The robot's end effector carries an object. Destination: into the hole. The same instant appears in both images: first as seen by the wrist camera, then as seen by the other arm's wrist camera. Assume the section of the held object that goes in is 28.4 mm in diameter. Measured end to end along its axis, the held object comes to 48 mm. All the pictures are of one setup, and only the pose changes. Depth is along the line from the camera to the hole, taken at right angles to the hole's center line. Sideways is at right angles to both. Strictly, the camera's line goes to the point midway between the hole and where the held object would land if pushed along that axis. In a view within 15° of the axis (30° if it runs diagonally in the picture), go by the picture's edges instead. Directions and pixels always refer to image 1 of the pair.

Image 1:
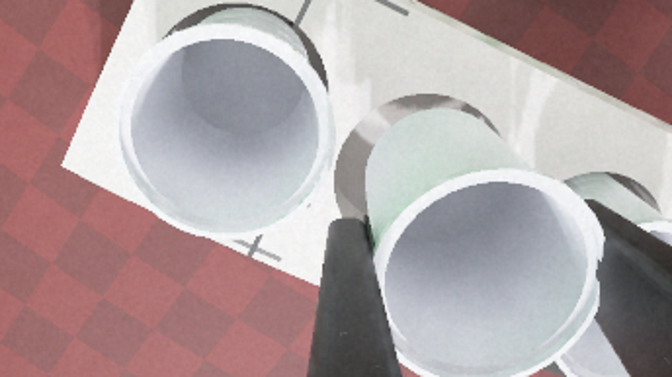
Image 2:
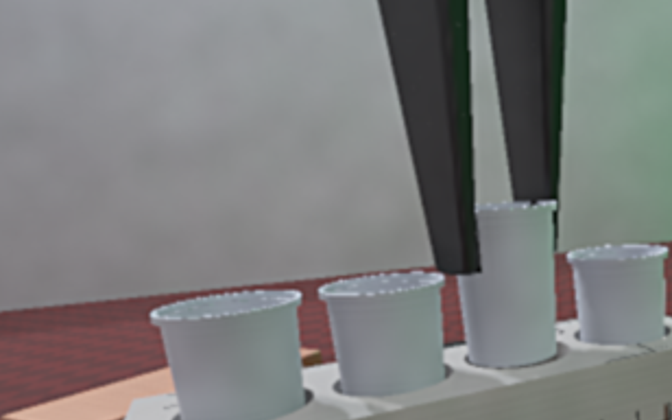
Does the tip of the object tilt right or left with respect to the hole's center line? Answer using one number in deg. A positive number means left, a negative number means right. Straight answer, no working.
0

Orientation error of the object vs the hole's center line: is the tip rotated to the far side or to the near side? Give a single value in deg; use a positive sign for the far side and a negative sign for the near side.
0

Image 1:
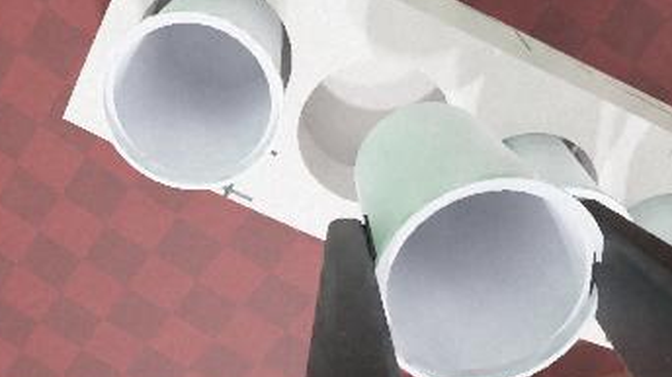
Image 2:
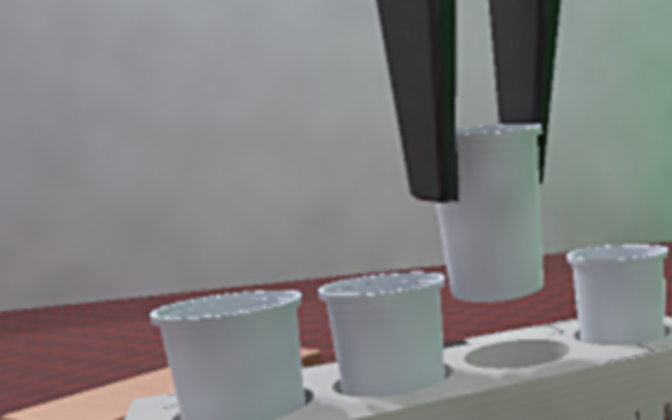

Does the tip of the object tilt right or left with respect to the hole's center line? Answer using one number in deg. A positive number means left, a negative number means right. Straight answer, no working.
6

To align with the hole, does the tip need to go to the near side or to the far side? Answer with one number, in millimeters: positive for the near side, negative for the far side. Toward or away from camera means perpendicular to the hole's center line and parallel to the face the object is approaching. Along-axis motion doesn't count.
-0.4

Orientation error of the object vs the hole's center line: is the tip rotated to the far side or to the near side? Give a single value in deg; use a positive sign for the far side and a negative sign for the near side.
3

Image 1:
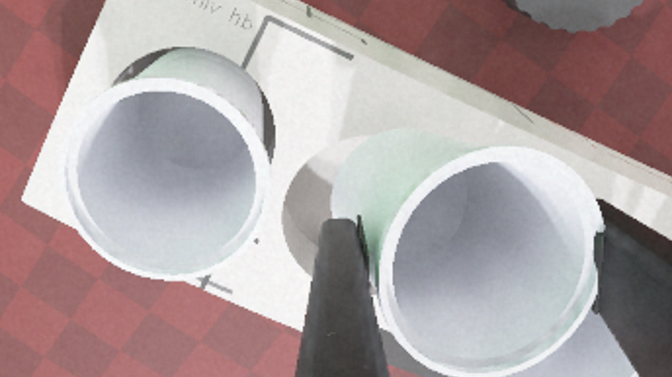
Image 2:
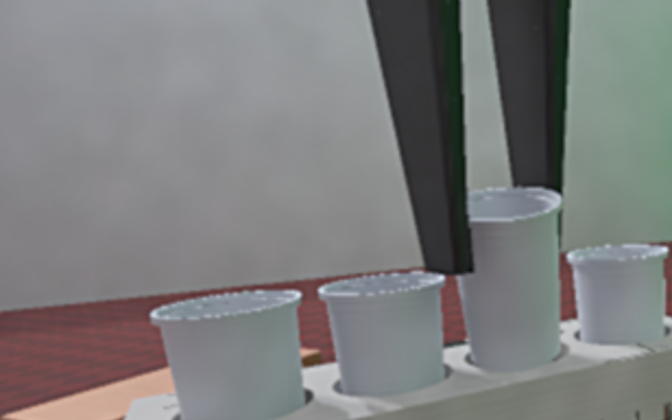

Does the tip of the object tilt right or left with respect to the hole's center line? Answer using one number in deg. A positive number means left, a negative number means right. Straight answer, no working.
11

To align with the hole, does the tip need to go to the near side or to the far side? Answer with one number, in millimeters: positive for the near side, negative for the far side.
-3.3

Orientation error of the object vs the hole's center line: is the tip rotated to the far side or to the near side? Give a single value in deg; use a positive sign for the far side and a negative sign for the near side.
5

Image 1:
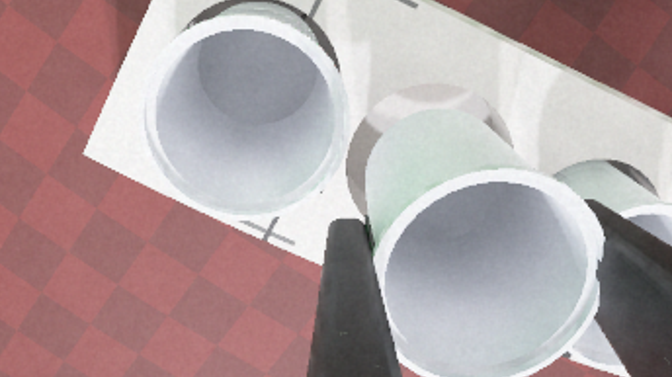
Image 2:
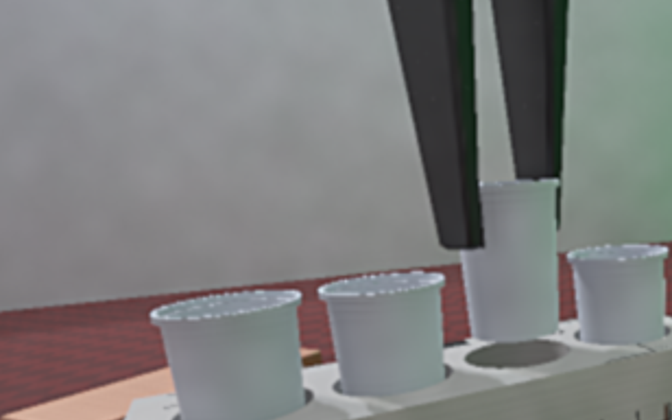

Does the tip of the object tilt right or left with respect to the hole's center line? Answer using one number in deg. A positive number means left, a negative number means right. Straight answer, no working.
0

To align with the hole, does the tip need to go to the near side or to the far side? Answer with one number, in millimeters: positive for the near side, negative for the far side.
0.0

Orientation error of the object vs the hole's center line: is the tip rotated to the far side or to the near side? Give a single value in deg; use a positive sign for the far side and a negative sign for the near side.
0
